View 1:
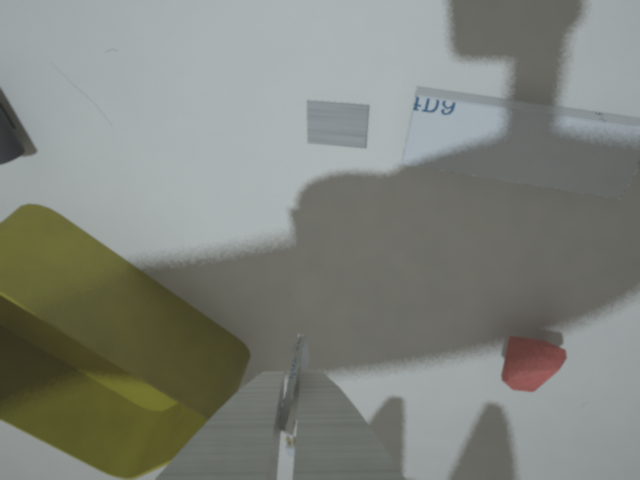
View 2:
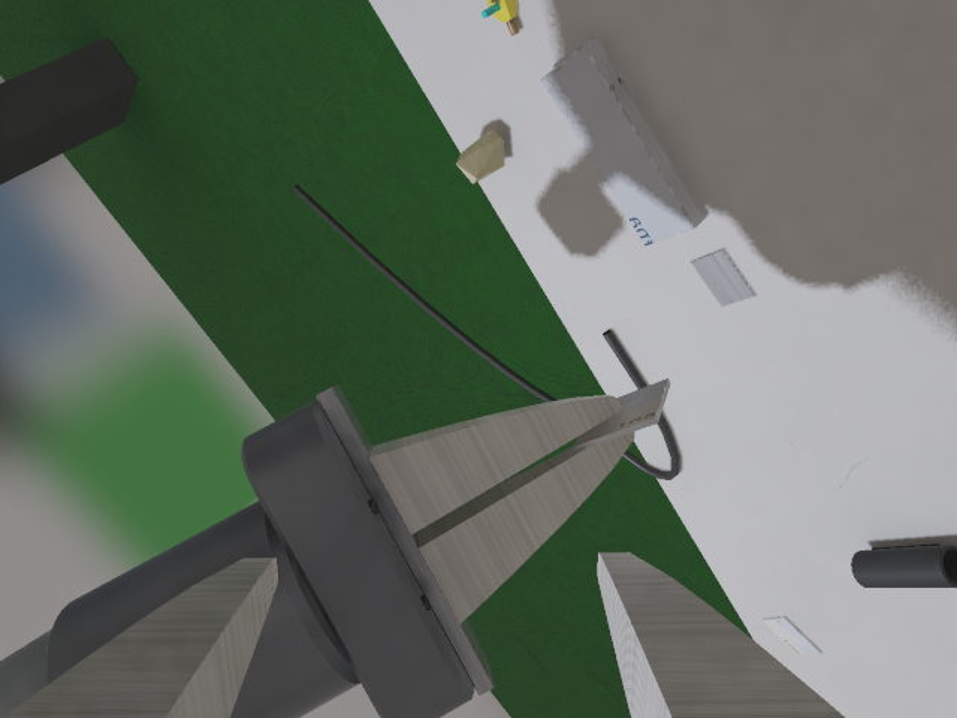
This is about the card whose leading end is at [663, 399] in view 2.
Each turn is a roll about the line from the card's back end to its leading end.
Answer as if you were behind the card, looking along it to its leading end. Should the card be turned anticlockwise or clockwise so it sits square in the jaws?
Anticlockwise
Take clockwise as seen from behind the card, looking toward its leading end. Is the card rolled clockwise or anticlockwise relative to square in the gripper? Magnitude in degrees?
Clockwise, 12°
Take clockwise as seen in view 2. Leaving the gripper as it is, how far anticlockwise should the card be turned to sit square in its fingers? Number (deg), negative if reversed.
-12
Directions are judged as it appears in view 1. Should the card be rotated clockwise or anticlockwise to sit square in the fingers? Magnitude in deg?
Anticlockwise, 12°
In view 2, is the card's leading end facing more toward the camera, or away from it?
Toward
